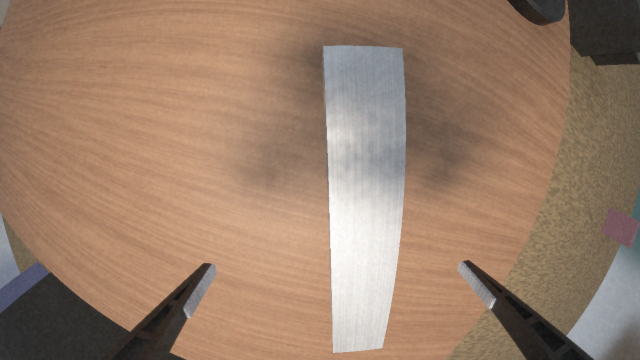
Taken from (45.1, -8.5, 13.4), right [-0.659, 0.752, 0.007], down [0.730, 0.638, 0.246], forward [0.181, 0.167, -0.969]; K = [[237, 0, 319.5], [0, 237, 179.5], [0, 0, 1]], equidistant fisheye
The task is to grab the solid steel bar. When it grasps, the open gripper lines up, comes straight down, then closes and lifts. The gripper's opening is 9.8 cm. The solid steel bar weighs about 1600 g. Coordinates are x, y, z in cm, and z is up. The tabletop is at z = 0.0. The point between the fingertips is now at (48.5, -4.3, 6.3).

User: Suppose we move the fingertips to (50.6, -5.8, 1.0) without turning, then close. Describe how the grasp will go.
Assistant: A finger hits the solid steel bar on the way in.
